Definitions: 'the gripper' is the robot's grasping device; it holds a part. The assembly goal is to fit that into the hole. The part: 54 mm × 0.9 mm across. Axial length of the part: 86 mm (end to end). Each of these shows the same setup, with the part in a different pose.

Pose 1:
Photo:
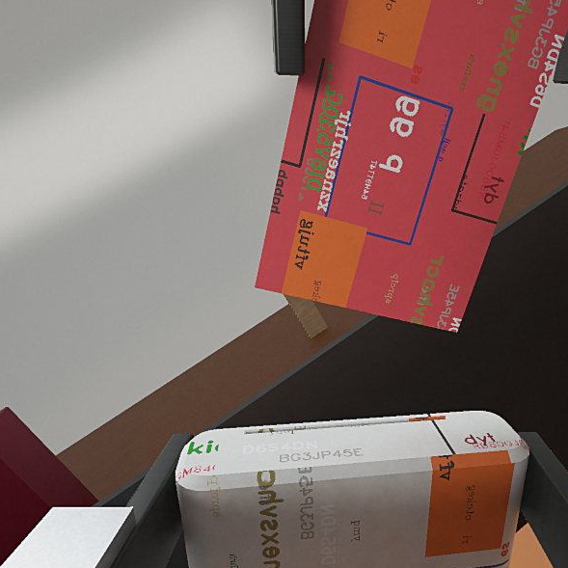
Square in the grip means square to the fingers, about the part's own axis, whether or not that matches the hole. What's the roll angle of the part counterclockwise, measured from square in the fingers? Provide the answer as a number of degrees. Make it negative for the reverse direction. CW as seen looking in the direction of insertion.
0.0
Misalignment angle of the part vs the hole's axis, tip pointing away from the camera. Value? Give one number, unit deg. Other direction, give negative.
-2.5
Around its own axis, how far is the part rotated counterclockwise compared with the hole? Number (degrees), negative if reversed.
0.0
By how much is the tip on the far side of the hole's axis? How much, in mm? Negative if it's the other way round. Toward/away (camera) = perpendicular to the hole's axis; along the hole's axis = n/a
5
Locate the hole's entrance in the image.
(349, 424)
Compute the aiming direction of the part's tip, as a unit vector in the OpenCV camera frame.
[-0.26, 0.91, 0.32]

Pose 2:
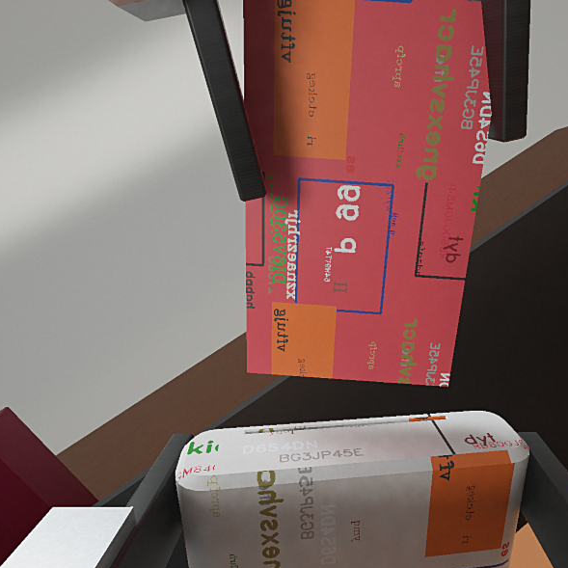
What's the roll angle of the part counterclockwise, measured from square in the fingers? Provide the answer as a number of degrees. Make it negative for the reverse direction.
-10.1
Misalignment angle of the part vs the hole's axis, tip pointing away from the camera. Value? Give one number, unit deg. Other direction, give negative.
-0.6
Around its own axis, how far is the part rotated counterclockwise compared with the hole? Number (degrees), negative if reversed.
-10.1
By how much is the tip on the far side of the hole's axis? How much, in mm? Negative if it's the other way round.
5
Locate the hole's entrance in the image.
(349, 424)
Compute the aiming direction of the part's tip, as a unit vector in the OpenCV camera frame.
[-0.06, 0.93, 0.35]

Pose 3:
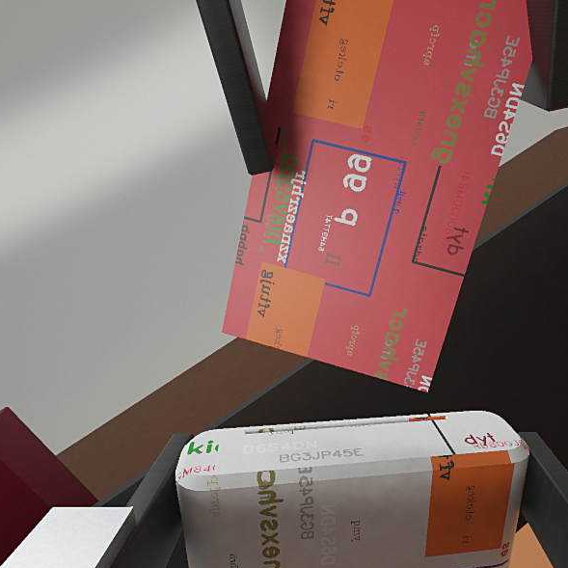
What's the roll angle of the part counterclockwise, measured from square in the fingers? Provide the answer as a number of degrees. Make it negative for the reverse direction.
-8.0
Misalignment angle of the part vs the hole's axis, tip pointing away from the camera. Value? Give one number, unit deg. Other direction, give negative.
-6.9
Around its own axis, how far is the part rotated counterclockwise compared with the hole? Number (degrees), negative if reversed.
-18.7
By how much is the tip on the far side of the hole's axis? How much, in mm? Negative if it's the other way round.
-1
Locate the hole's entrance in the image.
(349, 424)
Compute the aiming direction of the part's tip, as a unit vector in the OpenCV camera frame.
[-0.25, 0.94, 0.24]

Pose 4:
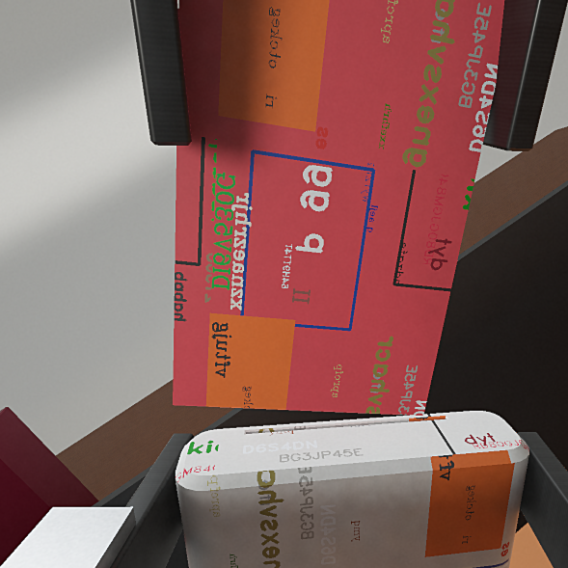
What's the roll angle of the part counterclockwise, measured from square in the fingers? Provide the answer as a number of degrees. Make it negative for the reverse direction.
-7.3
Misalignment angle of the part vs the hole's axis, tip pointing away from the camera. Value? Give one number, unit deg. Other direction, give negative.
-1.4
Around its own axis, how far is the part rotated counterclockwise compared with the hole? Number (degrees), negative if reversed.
1.0
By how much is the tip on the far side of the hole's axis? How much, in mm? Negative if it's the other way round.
-20
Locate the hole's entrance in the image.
(349, 424)
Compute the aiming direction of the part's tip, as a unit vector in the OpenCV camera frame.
[-0.13, 0.93, 0.33]

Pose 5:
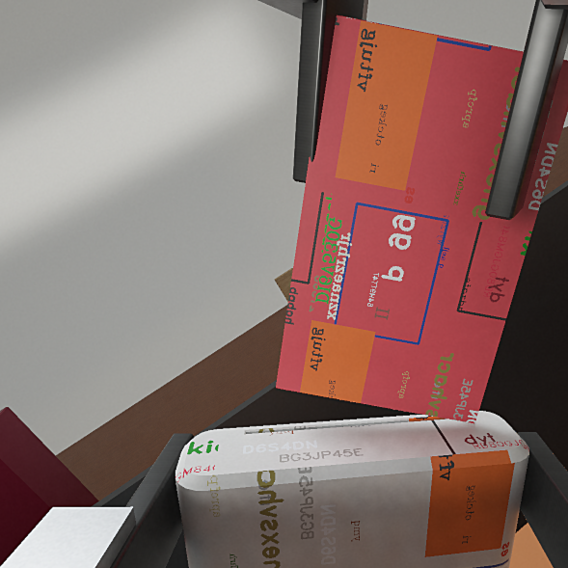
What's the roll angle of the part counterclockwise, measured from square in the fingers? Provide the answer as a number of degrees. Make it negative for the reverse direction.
22.3
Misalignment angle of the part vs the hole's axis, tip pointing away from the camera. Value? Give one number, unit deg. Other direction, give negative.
-3.8
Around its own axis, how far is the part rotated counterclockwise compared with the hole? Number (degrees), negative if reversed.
-10.9
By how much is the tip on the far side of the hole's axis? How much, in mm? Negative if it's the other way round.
2
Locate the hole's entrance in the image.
(349, 424)
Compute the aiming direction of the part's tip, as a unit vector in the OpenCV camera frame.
[-0.18, 0.94, 0.30]

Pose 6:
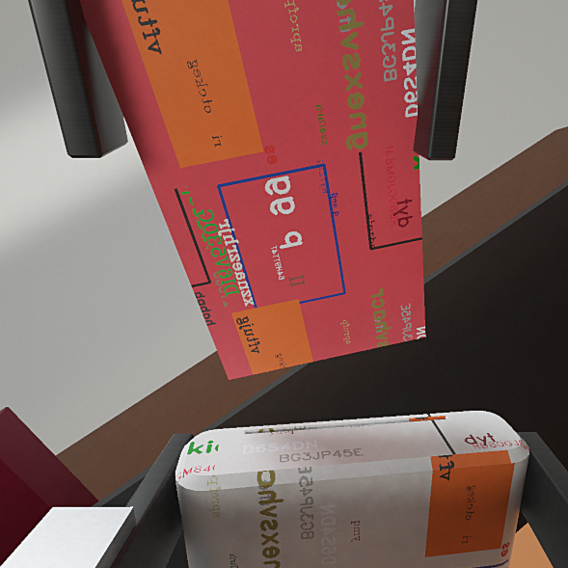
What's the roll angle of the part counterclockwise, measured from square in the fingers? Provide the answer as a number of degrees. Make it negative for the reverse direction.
1.5
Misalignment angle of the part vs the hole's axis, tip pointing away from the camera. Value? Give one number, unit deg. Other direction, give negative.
17.4
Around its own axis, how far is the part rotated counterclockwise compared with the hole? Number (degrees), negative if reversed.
0.0
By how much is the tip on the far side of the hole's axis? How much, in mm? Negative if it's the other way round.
7
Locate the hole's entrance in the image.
(349, 424)
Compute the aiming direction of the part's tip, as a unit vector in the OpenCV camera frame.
[0.14, 0.77, 0.62]

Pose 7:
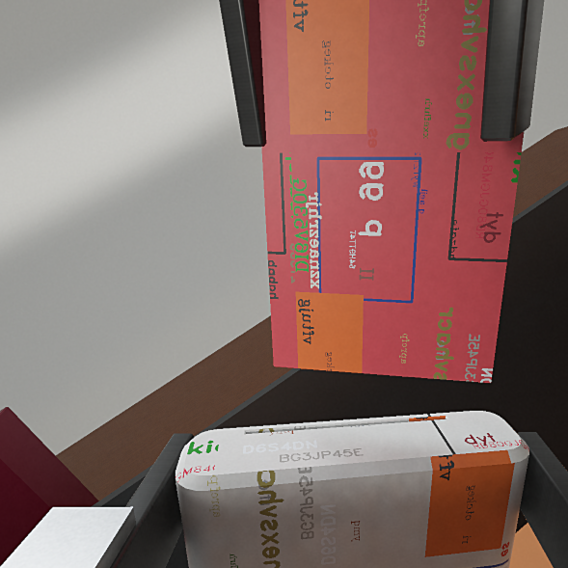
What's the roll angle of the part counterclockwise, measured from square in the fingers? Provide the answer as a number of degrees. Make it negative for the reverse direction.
17.4
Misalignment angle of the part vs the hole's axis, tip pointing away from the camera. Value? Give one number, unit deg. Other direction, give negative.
0.0
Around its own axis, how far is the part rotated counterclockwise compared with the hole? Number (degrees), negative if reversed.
-18.5
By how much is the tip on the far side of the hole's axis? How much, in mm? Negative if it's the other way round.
-3
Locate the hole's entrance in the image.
(349, 424)
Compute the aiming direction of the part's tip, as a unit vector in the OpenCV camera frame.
[0.00, 0.93, 0.36]

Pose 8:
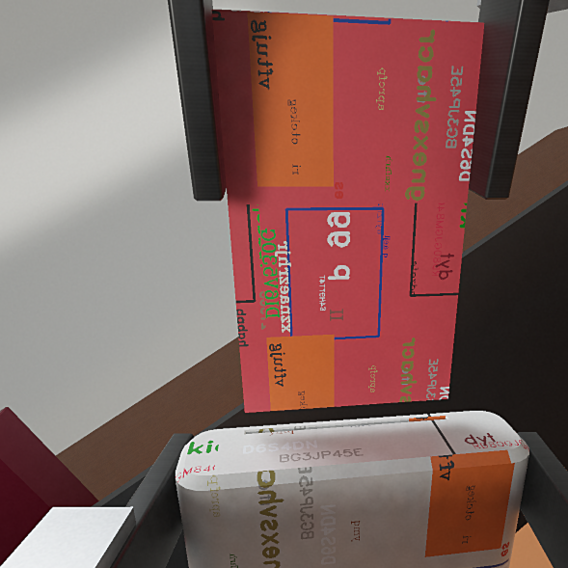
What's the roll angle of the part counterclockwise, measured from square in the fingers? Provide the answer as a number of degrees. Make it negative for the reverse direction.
0.0
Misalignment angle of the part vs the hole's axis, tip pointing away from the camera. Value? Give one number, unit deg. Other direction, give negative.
0.0
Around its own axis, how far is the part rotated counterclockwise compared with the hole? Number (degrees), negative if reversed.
0.0
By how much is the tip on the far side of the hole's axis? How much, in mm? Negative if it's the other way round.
0
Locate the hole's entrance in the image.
(349, 424)
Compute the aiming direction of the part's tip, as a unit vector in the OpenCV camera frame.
[0.00, 0.93, 0.36]
